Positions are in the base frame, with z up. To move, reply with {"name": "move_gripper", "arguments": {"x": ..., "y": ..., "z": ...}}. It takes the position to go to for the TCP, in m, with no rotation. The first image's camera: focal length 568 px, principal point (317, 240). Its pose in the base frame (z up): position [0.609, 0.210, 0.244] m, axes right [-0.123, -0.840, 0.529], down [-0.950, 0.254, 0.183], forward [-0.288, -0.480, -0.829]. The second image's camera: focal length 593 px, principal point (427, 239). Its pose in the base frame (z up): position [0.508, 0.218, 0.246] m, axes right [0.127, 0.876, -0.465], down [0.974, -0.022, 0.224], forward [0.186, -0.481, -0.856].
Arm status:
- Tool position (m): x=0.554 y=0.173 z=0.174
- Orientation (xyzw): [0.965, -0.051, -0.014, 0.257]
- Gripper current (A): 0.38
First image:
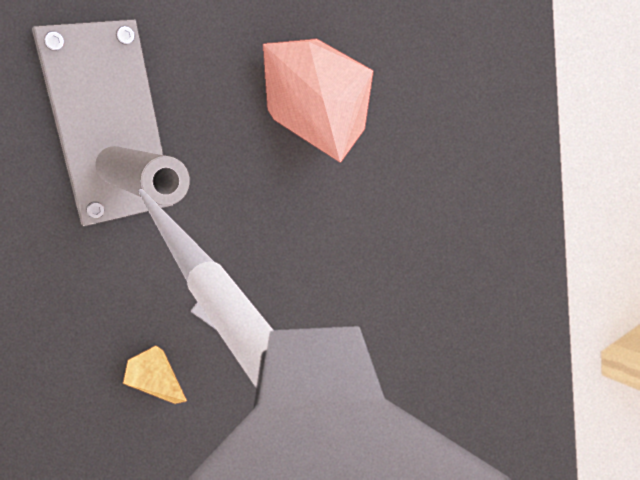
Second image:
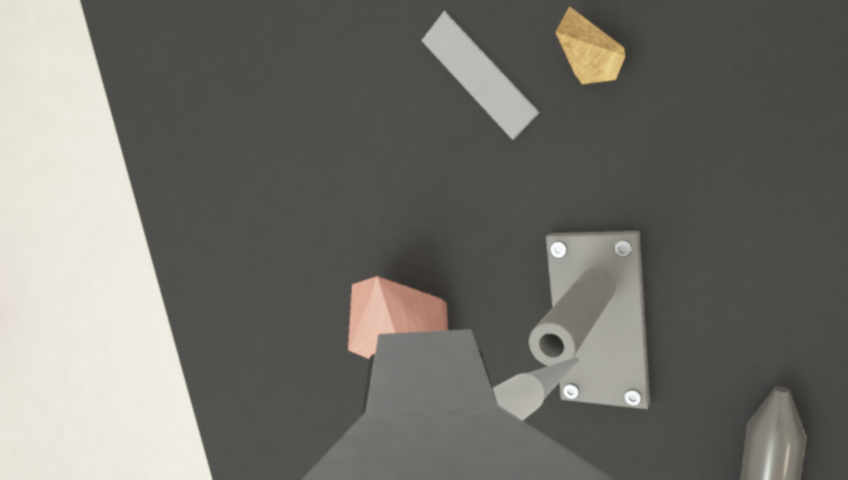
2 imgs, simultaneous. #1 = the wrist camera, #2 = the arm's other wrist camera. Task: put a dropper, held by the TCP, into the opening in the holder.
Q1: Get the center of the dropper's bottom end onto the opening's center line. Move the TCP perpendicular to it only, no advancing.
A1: {"name": "move_gripper", "arguments": {"x": 0.554, "y": 0.163, "z": 0.174}}
